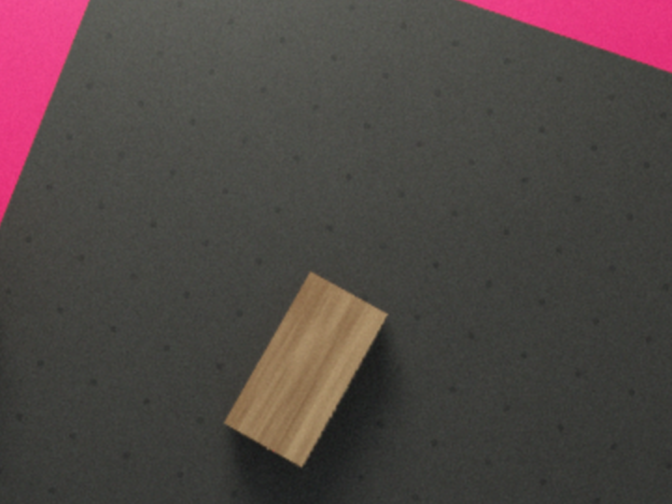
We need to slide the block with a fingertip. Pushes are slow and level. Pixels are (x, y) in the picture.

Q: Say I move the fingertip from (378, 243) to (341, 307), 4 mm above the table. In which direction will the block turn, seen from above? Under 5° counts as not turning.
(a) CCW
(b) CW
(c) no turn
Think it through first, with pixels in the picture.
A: In the picture, it goes mostly down.
The center of mass is at (306, 370).
The push's line passes through the center of mass.
Pushing down, through the center of mass, slides it with almost no turn.
Answer: c
